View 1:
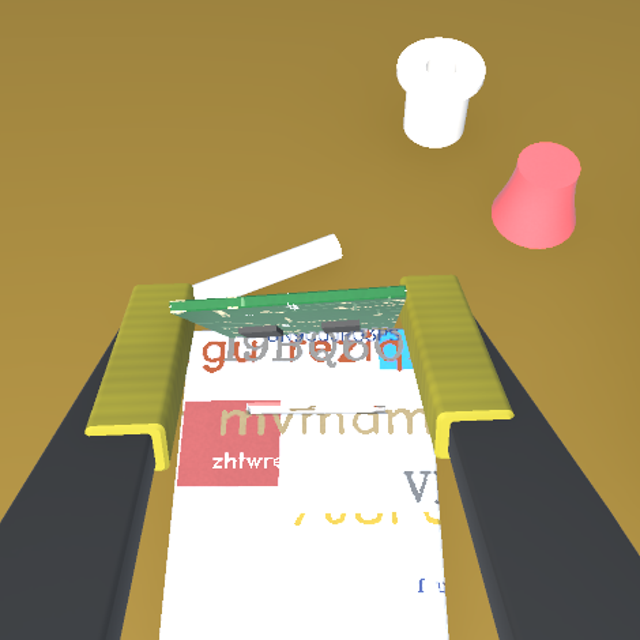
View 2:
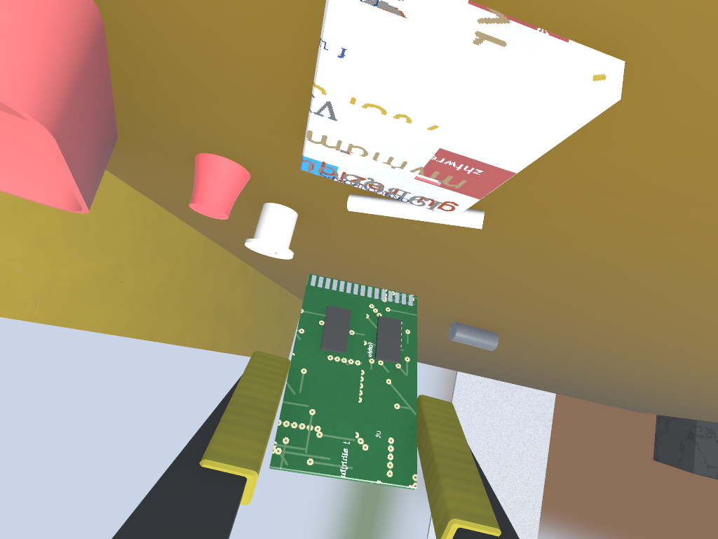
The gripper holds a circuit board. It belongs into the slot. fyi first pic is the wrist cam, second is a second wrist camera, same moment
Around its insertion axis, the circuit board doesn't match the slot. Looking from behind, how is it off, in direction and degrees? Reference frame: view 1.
Counter-clockwise by 3°
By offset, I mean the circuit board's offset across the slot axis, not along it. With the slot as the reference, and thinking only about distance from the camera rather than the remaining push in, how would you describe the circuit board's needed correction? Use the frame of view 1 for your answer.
Further from the camera
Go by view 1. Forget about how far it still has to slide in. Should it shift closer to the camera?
No
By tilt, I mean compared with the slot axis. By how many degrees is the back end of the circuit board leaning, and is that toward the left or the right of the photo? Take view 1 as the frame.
3°, toward the left.
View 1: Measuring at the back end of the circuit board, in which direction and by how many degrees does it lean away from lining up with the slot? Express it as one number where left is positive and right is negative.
+3°
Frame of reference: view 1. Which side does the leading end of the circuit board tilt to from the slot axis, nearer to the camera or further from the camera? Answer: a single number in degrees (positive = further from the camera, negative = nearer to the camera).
26
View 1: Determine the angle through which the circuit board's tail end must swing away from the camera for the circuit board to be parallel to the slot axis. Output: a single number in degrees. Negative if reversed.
26
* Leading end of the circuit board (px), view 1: [312, 329]
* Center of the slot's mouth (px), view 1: [316, 408]
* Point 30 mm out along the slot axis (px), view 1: [313, 344]
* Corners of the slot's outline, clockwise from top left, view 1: [248, 404], [385, 403], [385, 411], [248, 412]
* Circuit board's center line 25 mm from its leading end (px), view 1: [302, 317]
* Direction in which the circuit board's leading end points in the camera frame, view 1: [0.03, 0.09, 1.00]
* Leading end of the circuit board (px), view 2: [363, 286]
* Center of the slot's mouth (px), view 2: [390, 168]
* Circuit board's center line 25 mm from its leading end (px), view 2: [355, 366]
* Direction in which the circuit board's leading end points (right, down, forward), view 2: [0.08, -0.79, 0.61]
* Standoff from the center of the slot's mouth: 38 mm
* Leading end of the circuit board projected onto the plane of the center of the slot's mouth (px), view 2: [391, 166]
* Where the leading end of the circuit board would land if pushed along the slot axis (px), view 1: [317, 412]
